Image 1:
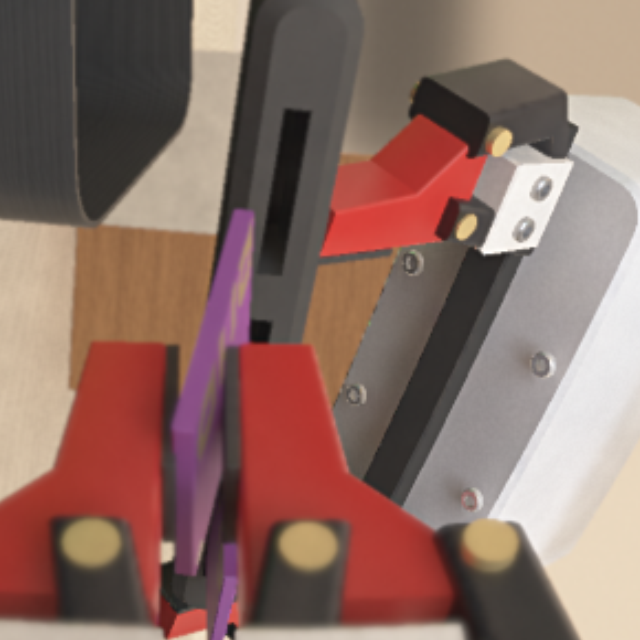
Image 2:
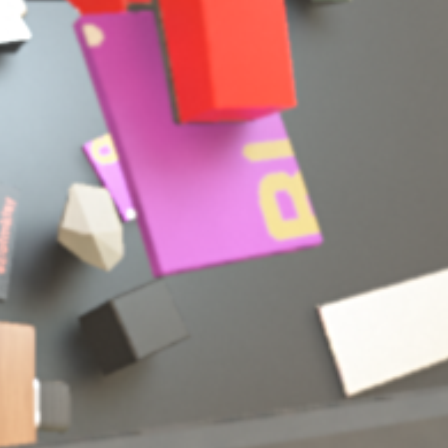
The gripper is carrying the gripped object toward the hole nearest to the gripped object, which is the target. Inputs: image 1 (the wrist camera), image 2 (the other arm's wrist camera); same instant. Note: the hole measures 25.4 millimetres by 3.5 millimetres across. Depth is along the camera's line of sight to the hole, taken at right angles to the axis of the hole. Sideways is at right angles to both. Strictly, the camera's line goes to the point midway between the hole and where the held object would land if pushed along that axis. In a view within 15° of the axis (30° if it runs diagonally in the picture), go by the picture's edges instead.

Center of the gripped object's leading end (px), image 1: [241, 289]
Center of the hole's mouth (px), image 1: [283, 196]
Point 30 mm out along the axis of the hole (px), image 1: [297, 345]
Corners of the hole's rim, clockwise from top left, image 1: [284, 107], [312, 110], [281, 276], [256, 274]
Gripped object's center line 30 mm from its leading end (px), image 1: [188, 493]
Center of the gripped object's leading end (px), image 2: [242, 260]
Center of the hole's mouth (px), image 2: [300, 410]
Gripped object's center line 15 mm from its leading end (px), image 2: [203, 140]
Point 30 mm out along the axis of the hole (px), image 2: [271, 145]
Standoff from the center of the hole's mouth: 17.6 mm
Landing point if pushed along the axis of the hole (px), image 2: [257, 412]
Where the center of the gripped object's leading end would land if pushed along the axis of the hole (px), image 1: [239, 208]
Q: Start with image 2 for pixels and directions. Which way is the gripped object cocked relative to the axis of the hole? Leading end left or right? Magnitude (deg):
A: Right, 11°
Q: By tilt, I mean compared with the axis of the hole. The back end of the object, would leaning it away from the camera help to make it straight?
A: No
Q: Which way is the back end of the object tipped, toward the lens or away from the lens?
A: Away from the lens
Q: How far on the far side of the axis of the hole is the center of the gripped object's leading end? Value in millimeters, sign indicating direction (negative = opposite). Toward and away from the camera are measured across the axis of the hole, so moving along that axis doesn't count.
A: +3.2
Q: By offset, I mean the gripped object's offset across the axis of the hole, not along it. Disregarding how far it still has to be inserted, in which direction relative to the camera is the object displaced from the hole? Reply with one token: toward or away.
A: away
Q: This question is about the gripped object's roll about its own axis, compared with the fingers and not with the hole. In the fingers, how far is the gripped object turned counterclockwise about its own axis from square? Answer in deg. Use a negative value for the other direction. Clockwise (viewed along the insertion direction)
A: +1
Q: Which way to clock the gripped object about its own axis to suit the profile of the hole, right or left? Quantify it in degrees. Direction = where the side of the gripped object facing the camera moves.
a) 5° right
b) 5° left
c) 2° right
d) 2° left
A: b
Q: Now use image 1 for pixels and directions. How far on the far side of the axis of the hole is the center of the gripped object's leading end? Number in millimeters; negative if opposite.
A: +1.5
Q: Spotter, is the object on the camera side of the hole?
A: No
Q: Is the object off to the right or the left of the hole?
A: It's off to the left.
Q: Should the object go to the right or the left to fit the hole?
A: It should go to the right.
